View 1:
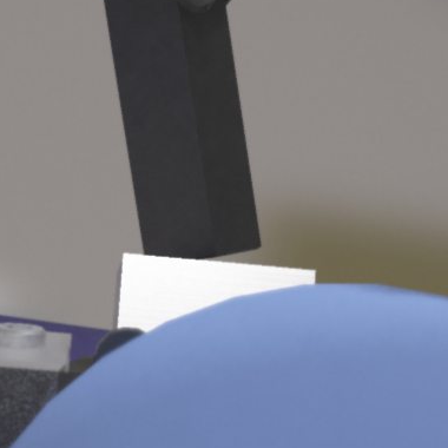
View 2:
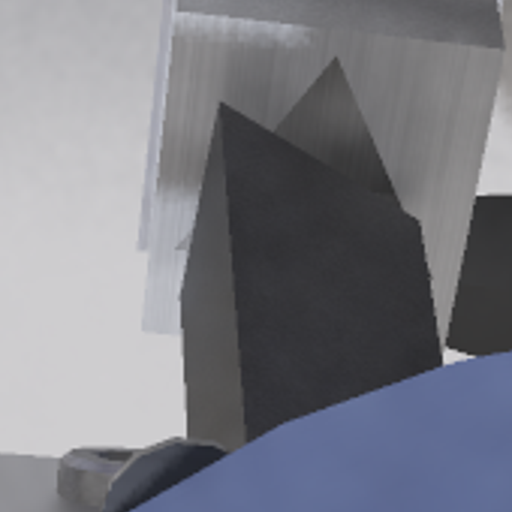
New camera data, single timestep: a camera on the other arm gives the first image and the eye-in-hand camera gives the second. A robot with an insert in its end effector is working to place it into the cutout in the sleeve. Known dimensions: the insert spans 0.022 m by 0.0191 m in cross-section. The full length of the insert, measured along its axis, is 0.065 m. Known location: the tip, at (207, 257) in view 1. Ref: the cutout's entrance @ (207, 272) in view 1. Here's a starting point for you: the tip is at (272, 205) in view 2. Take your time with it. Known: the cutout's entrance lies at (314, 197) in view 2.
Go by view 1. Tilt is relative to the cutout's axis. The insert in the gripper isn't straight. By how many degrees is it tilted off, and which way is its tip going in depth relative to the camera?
9.0°, tip away from the camera
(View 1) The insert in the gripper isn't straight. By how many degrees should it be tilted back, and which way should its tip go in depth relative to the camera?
9.0°, tip toward the camera
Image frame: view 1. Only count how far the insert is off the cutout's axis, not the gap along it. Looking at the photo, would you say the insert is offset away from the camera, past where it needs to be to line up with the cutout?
Yes
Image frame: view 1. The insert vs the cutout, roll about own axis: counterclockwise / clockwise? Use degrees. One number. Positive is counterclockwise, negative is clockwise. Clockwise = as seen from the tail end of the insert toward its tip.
+27.5
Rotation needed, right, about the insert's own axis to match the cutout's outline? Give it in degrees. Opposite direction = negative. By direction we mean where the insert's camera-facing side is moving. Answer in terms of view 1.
-27.5
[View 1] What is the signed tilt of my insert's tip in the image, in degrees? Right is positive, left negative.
13.0°
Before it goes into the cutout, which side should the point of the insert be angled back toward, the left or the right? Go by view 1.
It should be angled back toward the left.
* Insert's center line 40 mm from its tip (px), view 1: (173, 32)
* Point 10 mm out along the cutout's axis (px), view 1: (211, 215)
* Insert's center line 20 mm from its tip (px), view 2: (289, 378)
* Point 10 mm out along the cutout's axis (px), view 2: (313, 254)
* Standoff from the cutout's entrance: 0.0030 m
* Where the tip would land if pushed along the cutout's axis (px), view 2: (273, 188)
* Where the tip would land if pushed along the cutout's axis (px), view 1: (206, 274)
